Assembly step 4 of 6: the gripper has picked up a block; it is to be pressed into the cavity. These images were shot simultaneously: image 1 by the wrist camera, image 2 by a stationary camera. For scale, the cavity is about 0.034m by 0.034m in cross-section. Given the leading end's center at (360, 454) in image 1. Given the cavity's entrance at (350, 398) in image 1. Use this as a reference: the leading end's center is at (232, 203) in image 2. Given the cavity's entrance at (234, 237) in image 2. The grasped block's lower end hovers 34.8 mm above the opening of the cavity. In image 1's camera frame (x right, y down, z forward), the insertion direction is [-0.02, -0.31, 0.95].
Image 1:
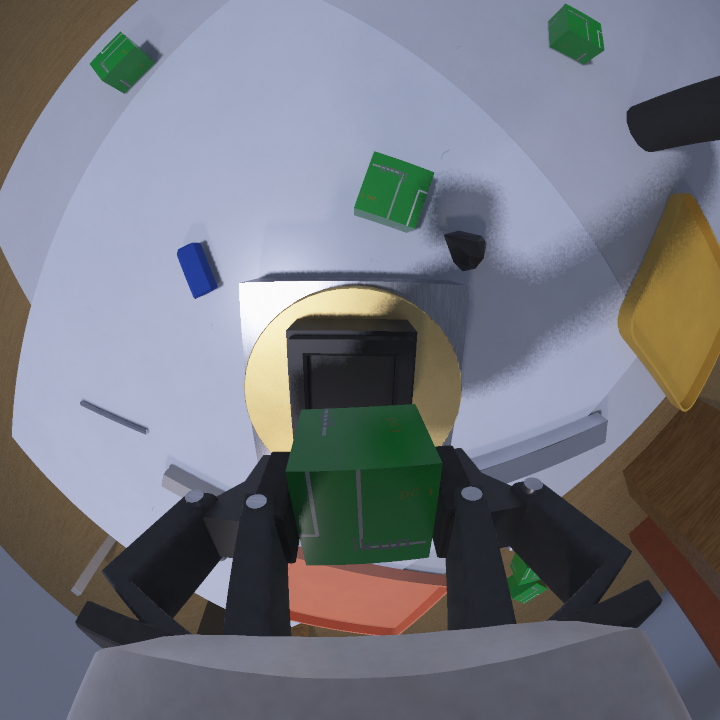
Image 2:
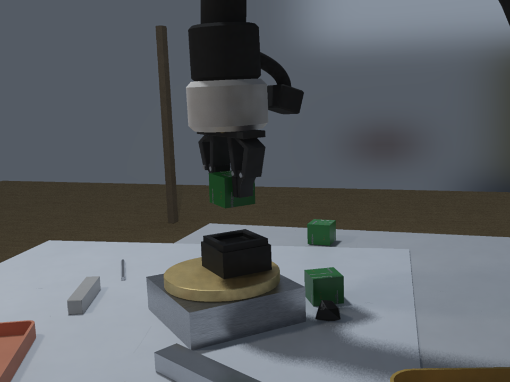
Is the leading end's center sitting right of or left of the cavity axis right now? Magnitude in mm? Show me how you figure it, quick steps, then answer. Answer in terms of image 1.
Leading end at (360, 454), cavity at (350, 398)
Gap along the axis ≈ 34.8 mm
Pushed straight in, it lands at (359, 404)
Its miss has a component of 8.2 px right
Scale that way ≈ 2.53 px/mm
Offset = 8.2 / 2.53 = 3.2 mm
Final answer: Right, 3.2 mm
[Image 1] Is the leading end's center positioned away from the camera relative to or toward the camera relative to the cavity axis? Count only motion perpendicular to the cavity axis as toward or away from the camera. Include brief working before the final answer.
Image 1: leading end at (360, 454), cavity at (350, 398)
Image 2: leading end at (232, 203), cavity at (234, 237)
Let g be the gap along the axis, d the offset away from image 1's camera, and s the offset to the right in image 1
s ≈ 3.3 mm
In image 1 it looks 17.1 mm out along the axis: 0.42 g + 0.91 d - 0.03 s = 17.1
In image 2 it looks 32.7 mm out along the axis: 0.97 g - 0.11 d - 0.22 s = 32.7
Solving: g = 34.8 mm, d = 2.8 mm
Final answer: Away
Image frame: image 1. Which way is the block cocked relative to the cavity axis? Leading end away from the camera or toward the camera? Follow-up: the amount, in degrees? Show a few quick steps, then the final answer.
If it were straight, the block would be seen about 35° from end-on
It's seen about 35° from end-on
Its back end leans 35 - 35 = 0°
Final answer: 0°
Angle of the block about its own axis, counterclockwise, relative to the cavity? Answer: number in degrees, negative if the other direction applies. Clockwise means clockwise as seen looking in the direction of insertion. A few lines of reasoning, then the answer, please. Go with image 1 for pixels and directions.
Across its leading end, its midline runs from (307, 456) to (413, 451)
Matched to the cavity, that would run from (307, 454) to (413, 453)
So it's rolled about 3° counterclockwise
Final answer: 3
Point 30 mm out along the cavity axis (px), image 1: (349, 438)
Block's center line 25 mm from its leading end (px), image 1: (365, 512)
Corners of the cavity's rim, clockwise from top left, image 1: (306, 356), (396, 357), (391, 435), (310, 434)
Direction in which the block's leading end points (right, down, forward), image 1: [-0.06, -0.30, 0.95]
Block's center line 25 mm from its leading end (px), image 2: (231, 177)
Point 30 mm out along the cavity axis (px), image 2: (233, 207)
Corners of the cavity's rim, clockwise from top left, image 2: (211, 236), (242, 231), (258, 238), (226, 243)
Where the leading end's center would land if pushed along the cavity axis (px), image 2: (233, 238)
